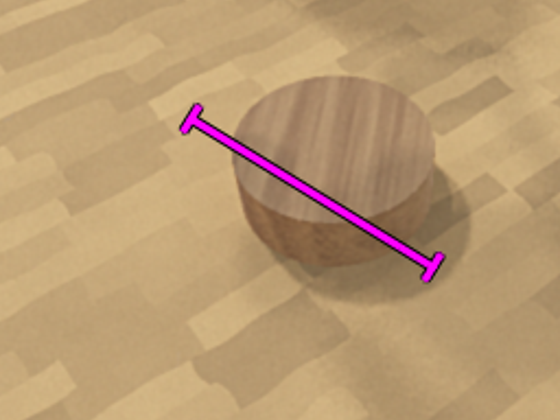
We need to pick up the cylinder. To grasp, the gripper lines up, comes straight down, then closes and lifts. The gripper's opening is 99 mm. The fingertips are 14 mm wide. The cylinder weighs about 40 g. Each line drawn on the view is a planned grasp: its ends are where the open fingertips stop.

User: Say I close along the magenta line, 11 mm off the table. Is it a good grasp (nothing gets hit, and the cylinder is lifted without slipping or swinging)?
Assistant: Yes.
